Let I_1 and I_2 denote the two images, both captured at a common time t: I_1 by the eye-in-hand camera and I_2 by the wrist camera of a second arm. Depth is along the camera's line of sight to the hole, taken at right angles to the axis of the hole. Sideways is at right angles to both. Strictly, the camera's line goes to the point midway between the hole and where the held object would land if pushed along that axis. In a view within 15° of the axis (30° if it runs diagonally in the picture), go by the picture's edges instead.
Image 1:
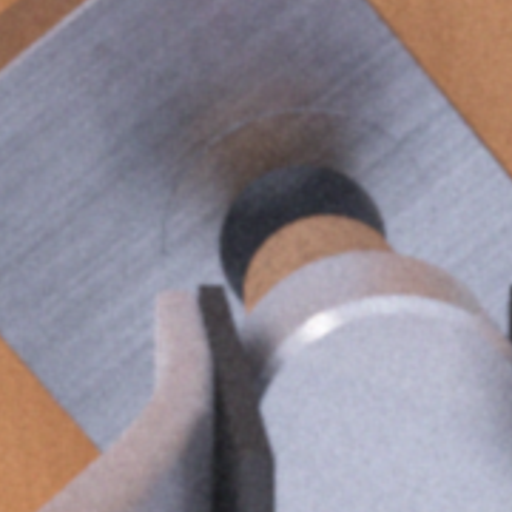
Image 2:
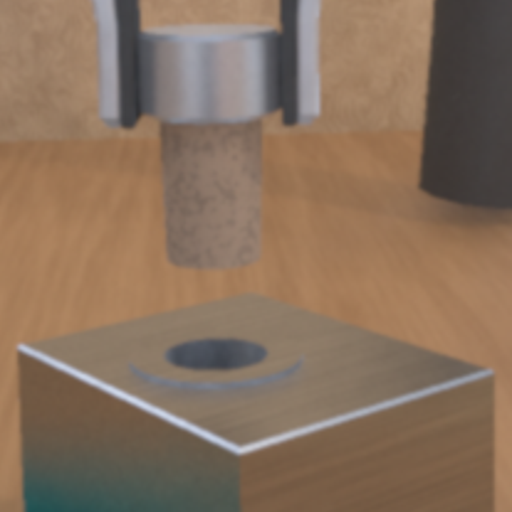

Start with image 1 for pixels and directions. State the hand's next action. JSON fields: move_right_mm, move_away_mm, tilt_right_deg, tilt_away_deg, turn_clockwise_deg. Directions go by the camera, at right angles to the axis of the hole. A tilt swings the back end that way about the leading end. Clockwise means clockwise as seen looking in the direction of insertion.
{"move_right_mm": -0.1, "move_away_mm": 0.0, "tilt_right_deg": 0, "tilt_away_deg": 0, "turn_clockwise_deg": 0}
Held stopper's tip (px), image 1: (325, 295)
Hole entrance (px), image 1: (302, 246)
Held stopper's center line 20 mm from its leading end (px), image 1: (355, 361)
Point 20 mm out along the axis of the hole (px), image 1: (328, 301)
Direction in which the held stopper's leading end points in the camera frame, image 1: [0.03, -0.18, 0.98]
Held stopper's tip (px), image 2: (213, 257)
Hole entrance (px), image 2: (215, 354)
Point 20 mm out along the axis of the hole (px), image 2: (213, 245)
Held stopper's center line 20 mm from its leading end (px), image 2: (211, 147)
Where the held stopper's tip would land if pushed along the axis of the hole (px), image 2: (215, 354)
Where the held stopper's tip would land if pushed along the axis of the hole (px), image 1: (303, 246)
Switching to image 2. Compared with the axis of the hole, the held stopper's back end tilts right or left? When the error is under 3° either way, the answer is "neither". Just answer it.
neither
